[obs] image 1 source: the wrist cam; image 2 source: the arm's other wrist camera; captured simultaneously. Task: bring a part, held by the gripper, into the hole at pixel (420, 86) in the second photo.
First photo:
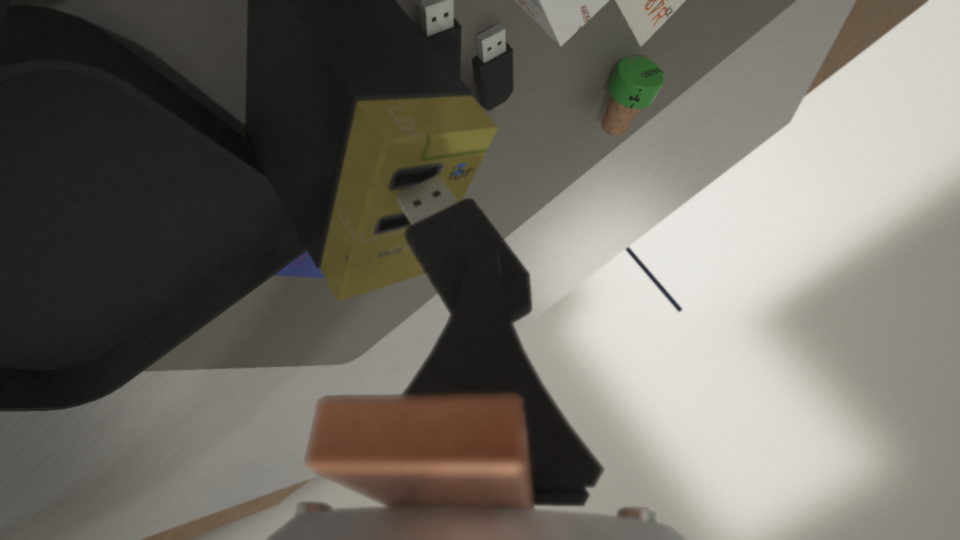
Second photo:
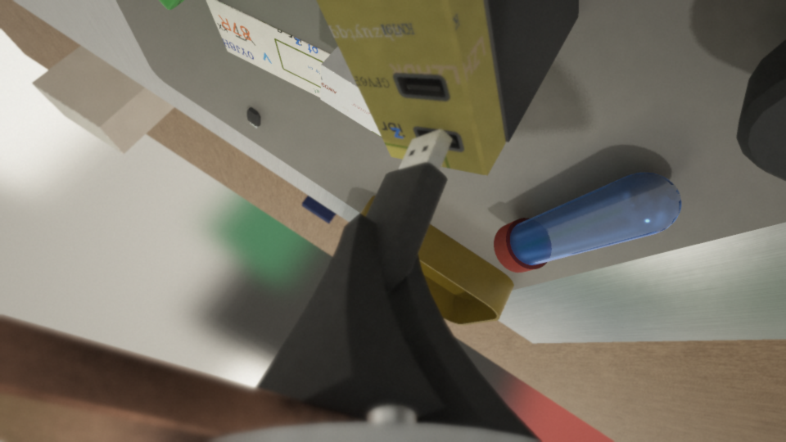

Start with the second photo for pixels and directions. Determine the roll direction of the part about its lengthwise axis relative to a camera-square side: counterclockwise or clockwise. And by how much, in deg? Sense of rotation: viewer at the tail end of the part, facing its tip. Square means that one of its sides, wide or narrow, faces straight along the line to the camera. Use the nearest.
Clockwise, 31°
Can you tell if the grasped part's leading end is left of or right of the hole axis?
Right
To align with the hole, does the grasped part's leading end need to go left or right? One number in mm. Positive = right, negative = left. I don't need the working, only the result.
-9.8
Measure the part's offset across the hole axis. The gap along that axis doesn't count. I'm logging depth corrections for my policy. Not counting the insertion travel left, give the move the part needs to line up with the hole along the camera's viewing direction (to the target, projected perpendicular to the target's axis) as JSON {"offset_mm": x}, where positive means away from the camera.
{"offset_mm": -11.1}
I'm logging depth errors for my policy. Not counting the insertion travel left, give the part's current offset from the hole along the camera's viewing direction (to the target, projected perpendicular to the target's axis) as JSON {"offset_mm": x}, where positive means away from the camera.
{"offset_mm": 11.1}
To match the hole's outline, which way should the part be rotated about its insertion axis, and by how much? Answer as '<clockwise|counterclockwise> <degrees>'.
clockwise 26
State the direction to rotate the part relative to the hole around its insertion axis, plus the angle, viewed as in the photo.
clockwise, 26°
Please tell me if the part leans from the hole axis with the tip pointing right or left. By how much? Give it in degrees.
Left, 9°
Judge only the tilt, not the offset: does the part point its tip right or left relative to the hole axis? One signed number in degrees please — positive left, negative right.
9
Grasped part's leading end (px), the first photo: (418, 189)
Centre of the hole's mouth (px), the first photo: (399, 221)
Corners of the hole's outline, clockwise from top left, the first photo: (381, 219), (420, 210), (415, 222), (377, 231)
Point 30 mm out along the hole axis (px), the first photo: (455, 306)
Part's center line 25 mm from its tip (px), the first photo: (466, 259)
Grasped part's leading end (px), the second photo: (431, 138)
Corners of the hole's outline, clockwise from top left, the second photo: (396, 76), (441, 79), (446, 97), (402, 93)
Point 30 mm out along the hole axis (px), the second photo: (353, 178)
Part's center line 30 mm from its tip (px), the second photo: (388, 236)
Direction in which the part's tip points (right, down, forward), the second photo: [0.38, -0.86, 0.35]
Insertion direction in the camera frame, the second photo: [0.50, -0.78, 0.38]
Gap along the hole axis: 2.4 mm
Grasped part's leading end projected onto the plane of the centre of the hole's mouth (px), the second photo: (435, 132)
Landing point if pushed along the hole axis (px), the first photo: (413, 183)
